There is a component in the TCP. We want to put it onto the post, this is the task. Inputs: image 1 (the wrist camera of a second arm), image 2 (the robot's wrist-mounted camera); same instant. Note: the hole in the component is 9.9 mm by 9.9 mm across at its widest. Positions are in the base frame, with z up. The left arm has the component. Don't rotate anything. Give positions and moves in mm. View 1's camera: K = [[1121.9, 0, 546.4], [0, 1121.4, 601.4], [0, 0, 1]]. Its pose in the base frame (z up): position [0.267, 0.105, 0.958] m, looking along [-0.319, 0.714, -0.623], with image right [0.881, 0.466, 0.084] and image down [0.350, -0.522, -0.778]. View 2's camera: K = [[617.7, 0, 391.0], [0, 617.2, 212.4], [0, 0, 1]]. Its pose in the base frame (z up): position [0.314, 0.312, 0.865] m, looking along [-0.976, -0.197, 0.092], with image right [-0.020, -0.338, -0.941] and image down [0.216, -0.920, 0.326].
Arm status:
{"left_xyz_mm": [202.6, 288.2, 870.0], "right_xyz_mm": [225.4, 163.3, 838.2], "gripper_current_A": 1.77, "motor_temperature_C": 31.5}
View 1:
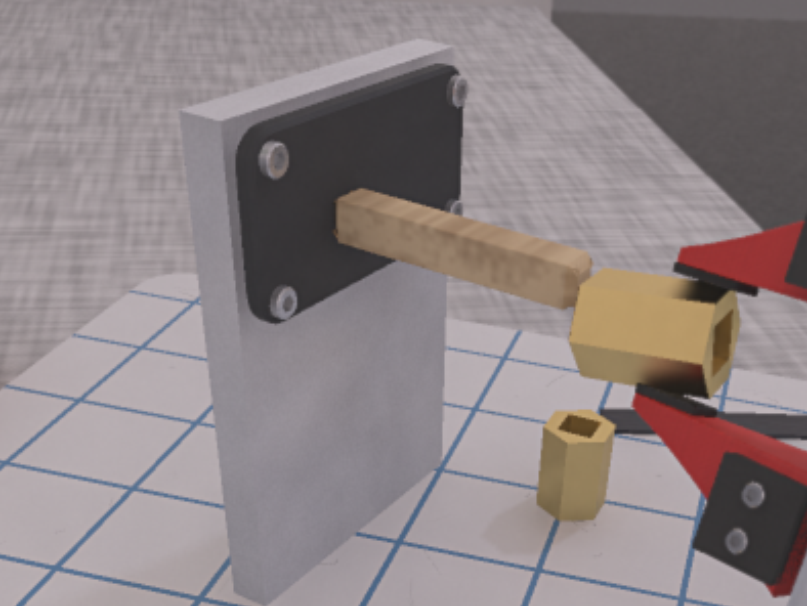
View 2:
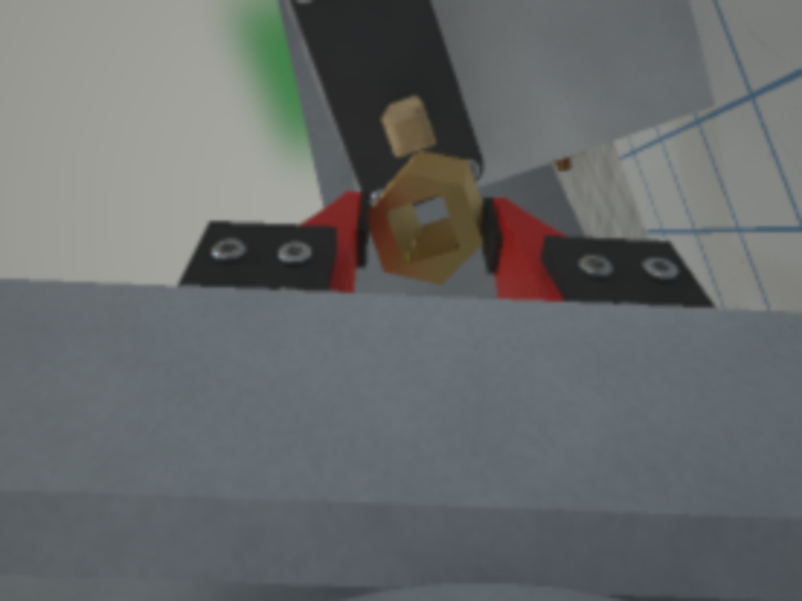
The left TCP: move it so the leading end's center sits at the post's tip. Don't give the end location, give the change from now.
[-8.4, 13.8, 0.7]
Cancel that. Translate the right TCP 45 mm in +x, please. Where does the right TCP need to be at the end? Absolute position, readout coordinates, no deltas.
[270.4, 163.3, 838.2]
